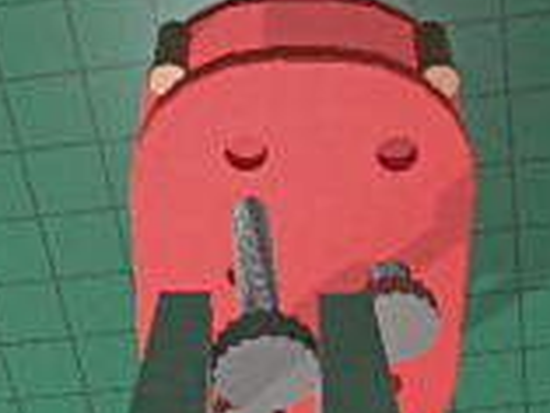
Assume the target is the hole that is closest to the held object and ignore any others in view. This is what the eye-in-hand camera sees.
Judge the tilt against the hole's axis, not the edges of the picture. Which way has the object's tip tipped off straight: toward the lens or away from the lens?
Toward the lens, by 4°.
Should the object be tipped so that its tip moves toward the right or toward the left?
Its tip should move toward the right.
